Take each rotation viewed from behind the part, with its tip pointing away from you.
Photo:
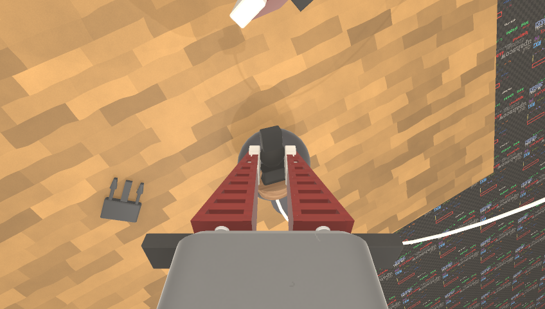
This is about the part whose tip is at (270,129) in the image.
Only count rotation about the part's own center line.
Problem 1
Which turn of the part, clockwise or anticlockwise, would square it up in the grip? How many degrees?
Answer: 19 degrees anticlockwise
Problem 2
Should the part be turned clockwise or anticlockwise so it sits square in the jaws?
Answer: Anticlockwise
